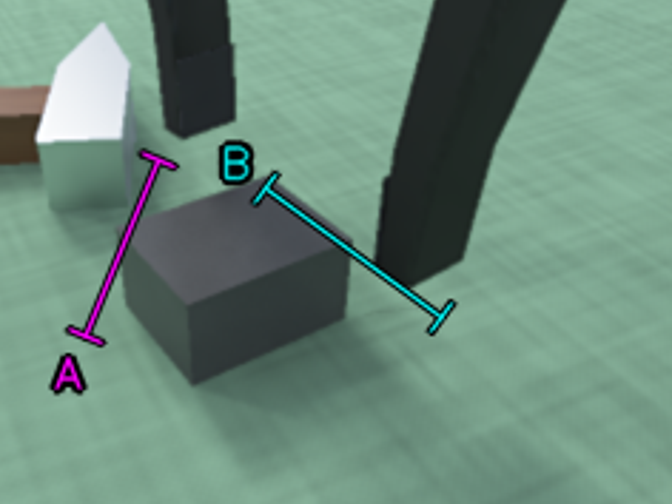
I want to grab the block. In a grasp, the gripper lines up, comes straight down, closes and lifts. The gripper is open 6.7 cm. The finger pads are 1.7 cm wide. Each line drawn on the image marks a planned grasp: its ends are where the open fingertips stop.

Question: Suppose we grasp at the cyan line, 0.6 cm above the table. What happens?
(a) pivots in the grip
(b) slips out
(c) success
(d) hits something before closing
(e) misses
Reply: e
